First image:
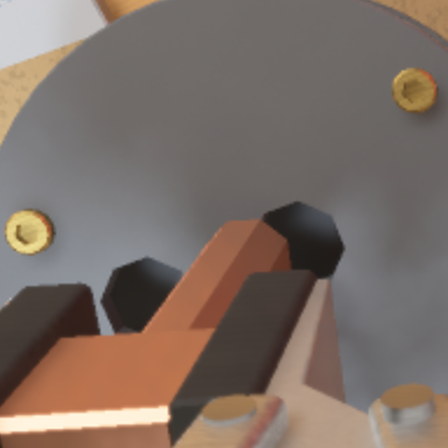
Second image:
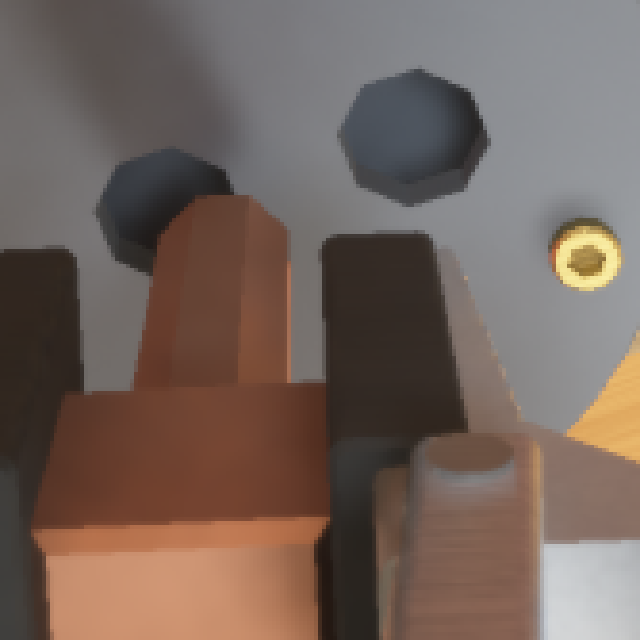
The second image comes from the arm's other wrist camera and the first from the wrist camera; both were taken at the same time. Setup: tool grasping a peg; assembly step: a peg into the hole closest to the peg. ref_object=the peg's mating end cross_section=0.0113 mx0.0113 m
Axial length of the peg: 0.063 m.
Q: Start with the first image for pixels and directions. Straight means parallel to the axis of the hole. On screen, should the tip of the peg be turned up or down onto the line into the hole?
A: down
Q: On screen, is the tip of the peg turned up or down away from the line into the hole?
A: up
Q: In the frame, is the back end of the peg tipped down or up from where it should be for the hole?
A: down
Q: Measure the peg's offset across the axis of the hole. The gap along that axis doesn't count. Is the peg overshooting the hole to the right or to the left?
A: left
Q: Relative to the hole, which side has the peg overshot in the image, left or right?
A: Left
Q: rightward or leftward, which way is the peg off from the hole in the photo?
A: leftward
